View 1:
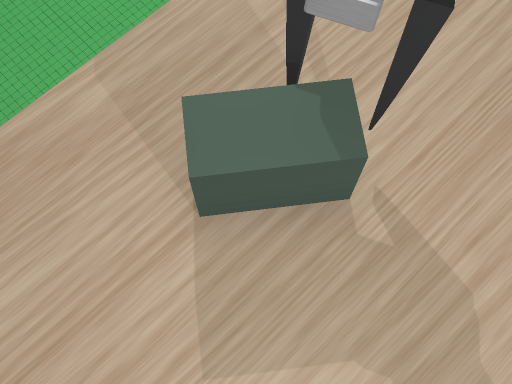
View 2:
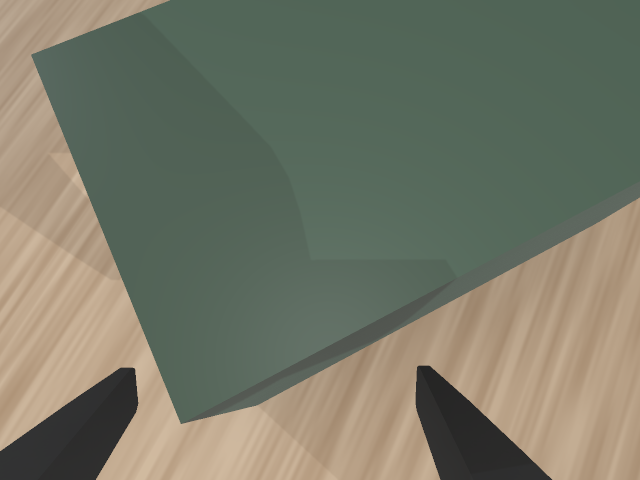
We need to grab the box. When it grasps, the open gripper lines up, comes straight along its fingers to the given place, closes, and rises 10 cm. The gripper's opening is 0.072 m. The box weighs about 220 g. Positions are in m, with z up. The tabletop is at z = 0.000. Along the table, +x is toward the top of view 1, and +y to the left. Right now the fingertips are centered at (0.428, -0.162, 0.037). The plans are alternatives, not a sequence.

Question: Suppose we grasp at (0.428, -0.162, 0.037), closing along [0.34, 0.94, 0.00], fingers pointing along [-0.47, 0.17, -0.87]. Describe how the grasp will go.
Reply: A finger catches its edge, and pushes it aside.

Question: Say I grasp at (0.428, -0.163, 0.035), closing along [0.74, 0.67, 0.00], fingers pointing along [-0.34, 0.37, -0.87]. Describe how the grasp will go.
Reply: A finger catches its edge, and pushes it aside.

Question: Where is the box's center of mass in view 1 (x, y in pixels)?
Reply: (271, 151)
